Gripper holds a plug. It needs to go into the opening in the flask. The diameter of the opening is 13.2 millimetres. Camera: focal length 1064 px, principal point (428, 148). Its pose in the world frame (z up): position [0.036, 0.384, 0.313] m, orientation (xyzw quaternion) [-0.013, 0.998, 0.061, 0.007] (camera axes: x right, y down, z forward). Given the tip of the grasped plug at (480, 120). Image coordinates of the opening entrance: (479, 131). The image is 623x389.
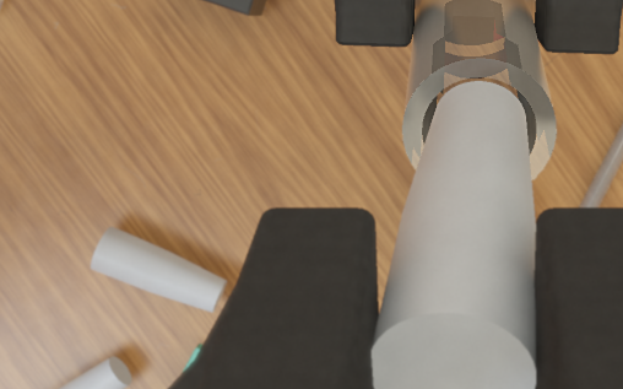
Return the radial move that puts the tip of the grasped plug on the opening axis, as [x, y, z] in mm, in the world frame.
[-0.1, 2.8, -0.8]
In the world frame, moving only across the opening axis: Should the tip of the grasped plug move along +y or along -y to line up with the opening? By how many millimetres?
+y, 3 mm
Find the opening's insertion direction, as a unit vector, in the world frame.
[0.00, -0.29, -0.96]
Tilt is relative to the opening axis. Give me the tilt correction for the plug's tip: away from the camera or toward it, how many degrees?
Away from the camera, 11°
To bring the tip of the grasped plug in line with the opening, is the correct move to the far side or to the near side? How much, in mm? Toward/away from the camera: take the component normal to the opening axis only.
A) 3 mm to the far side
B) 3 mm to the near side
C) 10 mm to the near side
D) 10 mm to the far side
A
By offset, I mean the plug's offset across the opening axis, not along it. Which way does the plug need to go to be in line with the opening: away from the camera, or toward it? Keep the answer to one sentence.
It needs to go away from the camera.
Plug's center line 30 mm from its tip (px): (458, 310)
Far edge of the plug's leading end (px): (483, 157)
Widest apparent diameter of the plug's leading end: 92 px
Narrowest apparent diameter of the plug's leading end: 76 px
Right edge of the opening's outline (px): (536, 128)
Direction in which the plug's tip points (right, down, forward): [0.10, -0.57, 0.81]
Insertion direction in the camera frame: [0.02, -0.40, 0.92]
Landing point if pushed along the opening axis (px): (479, 107)
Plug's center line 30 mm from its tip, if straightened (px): (487, 255)
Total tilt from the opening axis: 12°
